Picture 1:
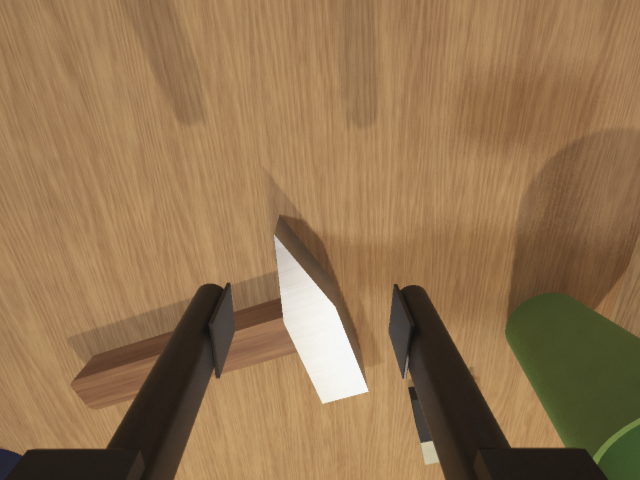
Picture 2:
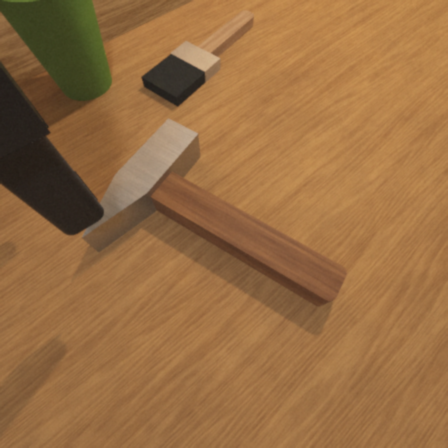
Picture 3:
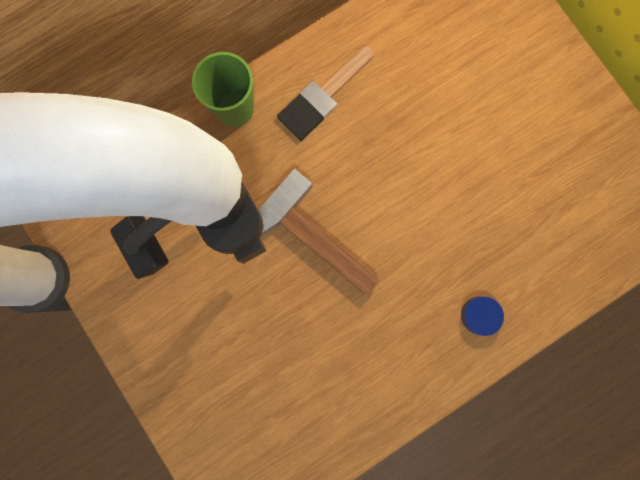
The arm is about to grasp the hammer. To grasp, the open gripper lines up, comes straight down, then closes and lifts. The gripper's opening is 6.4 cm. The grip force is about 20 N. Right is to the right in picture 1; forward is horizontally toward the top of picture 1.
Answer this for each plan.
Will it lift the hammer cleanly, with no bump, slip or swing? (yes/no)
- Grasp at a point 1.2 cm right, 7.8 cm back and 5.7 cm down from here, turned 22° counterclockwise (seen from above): yes
